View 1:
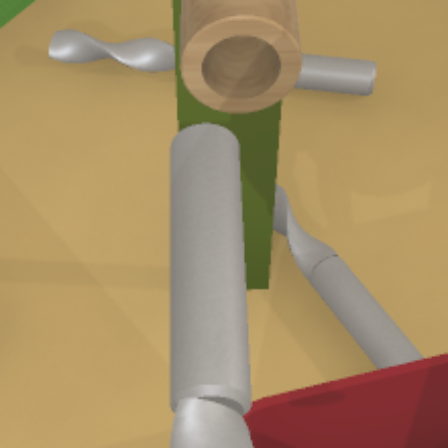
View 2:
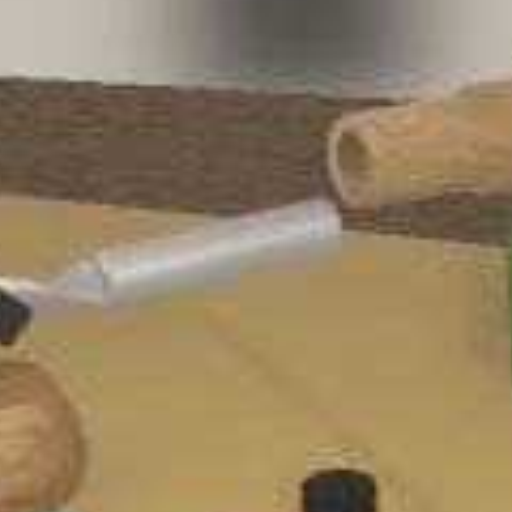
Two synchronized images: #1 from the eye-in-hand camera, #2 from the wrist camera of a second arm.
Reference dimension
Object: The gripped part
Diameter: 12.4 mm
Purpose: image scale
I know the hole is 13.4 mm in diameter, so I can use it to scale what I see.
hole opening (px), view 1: [241, 68]
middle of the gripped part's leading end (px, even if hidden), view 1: [204, 143]
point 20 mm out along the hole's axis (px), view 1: [245, 152]
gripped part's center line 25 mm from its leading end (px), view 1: [207, 252]
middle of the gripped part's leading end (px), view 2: [330, 224]
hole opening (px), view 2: [352, 161]
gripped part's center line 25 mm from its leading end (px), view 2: [229, 249]
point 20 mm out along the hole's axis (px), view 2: [268, 176]
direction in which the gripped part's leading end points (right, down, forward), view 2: [0.89, -0.21, 0.39]
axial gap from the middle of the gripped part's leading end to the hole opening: 1.9 mm
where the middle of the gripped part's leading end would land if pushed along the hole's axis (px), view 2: [338, 223]
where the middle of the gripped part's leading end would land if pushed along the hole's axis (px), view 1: [204, 136]
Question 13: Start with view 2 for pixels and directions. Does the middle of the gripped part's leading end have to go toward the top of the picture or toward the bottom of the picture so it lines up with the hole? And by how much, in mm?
12.4 mm up
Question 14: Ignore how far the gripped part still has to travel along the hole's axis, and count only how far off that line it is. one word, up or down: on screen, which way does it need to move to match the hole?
up
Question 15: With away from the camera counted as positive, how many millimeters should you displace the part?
-10.8 mm
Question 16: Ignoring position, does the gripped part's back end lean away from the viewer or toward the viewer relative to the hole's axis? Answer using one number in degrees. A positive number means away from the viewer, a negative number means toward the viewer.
0.4
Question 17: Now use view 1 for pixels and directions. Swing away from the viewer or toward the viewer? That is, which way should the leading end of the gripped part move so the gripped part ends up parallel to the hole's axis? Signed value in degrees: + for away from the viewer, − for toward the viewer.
2.4
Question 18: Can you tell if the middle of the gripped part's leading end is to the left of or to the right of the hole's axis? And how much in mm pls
6.8 mm left
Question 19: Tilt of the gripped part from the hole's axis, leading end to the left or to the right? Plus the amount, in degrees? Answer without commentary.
0.3° left
